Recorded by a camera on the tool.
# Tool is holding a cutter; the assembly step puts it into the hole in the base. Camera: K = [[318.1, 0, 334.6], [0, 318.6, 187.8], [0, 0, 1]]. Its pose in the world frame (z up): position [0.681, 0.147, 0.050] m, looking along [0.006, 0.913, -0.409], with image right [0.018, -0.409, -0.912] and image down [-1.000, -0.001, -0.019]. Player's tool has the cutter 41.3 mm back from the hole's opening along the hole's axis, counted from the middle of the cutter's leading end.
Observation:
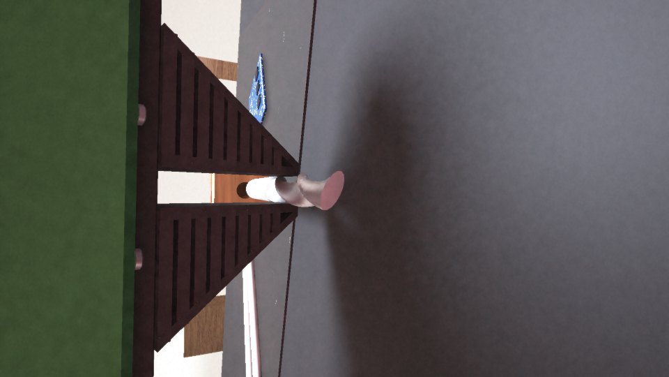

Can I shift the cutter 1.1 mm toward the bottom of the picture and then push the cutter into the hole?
Yes. It's already straight, so go ahead.
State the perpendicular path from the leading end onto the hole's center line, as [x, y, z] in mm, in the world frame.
[-1.1, 0.0, -0.2]
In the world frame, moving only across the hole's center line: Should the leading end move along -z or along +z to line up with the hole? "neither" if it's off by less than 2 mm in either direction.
neither
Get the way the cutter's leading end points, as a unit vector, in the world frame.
[0.00, 1.00, 0.00]
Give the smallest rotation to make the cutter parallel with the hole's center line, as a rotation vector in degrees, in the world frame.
[0, 0, 0]
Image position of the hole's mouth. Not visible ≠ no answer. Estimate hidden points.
(245,190)
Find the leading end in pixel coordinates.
(256,188)
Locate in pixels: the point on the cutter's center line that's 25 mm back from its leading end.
(265,189)
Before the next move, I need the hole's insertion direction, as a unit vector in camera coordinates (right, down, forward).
[-0.41, 0.00, 0.91]
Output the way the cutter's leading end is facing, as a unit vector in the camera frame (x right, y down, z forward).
[-0.41, 0.00, 0.91]
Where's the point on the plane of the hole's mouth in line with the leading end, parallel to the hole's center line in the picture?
(244,188)
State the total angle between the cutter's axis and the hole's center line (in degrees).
0
